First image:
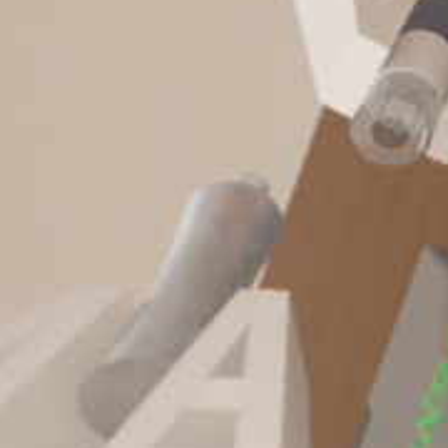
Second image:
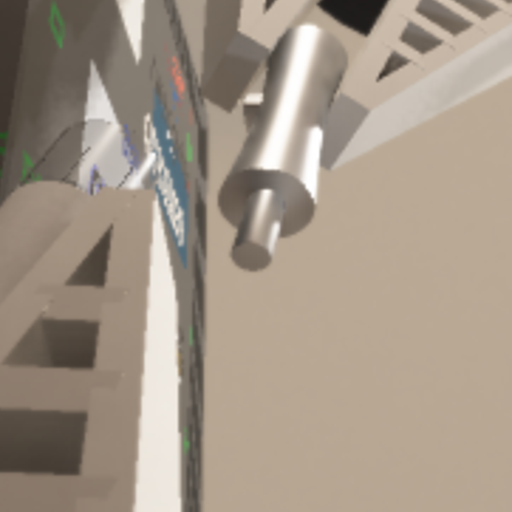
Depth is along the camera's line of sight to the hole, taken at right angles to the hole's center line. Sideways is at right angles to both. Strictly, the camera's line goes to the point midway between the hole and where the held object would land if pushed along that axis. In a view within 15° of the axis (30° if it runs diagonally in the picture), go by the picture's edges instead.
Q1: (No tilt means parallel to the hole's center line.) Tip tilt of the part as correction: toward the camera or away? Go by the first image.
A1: As correction, the tip should be tilted 3.6° toward the camera.

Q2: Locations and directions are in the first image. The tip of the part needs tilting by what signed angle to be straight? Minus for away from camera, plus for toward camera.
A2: +3.6°

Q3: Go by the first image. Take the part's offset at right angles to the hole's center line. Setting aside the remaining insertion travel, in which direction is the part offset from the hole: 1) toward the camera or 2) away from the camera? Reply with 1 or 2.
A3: 2

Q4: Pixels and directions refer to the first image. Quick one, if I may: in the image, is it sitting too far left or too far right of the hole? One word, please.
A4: left

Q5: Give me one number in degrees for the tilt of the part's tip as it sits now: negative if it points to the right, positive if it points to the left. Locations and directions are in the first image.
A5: +4.8°

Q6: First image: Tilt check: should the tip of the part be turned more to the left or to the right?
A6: right
